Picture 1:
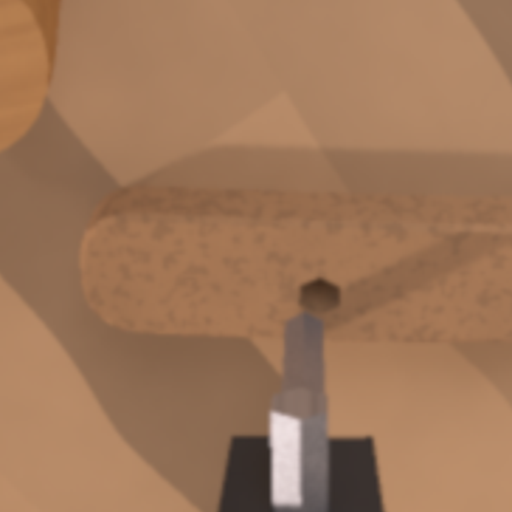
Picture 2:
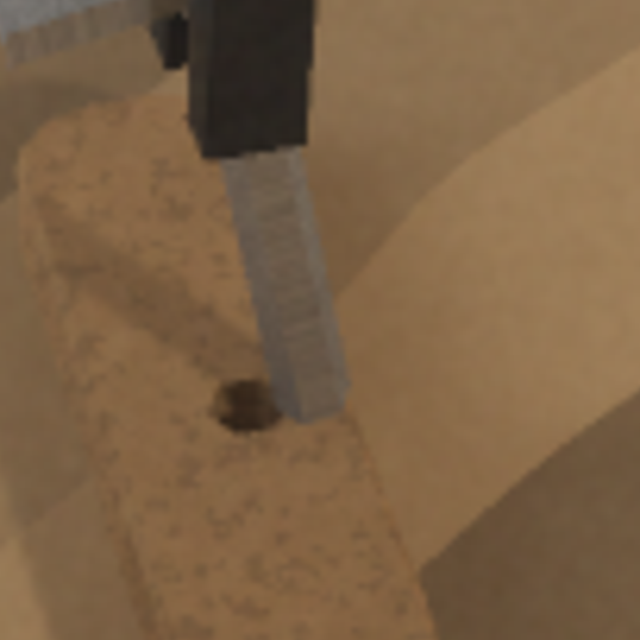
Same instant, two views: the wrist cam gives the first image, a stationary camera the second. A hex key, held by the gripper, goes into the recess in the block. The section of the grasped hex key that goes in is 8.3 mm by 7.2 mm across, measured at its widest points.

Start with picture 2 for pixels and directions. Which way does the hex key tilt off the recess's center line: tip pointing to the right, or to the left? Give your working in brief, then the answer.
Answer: Tip at (314,399)
30 mm back along its center line: (269,199)
If it were straight, that would be at (314,188)
The difference has a component of 44.6 px to the left
At about 9.8 px/mm, that's 44.6 / 9.8 = 4.6 mm
Its back end leans asin(4.6 / 30) = 9° that way, so its tip points to the right
So: Right

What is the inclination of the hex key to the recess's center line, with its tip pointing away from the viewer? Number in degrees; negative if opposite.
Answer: 2

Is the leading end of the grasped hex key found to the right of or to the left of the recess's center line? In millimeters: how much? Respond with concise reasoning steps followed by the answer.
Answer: Tip at (314,399), recess at (247,406)
Gap along the axis ≈ 1.7 mm
Pushed straight in, it lands at (314,411)
Its miss has a component of 66.4 px to the right
Scale that way ≈ 9.42 px/mm
Offset = 66.4 / 9.42 = 7.0 mm
So: Right, 7.0 mm

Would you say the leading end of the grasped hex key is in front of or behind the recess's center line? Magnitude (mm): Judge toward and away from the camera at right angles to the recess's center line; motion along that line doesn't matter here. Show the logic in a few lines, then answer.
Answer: Picture 2: tip at (314,399), recess at (247,406)
Picture 1: tip at (304,329), recess at (319,296)
Let g be the gap along the axis, d the offset away from picture 2's camera, and s the offset to the right in picture 2
s ≈ 7.1 mm
In picture 2 it looks 0.5 mm out along the axis: 0.71 g + 0.71 d - 0.01 s = 0.5
In picture 1 it looks -2.9 mm across the axis (right is positive): 0.96 d - 0.28 s = -2.9
Solving: g = 1.8 mm, d = -1.0 mm
So: In front, 1.0 mm
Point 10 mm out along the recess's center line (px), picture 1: (319,328)
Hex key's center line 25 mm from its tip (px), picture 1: (303,397)
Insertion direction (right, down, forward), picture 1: [0.00, -0.39, 0.92]
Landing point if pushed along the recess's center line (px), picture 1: (304,324)

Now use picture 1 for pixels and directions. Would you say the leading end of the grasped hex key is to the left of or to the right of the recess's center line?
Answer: Left

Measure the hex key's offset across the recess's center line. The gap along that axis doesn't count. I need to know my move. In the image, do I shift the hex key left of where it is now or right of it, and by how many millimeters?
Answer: Right of it, 2.8 mm

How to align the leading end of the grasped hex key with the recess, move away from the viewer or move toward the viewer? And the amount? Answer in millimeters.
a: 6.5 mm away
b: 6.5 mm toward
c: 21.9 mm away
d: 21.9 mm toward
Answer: b

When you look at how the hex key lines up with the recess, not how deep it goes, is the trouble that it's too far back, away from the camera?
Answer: Yes
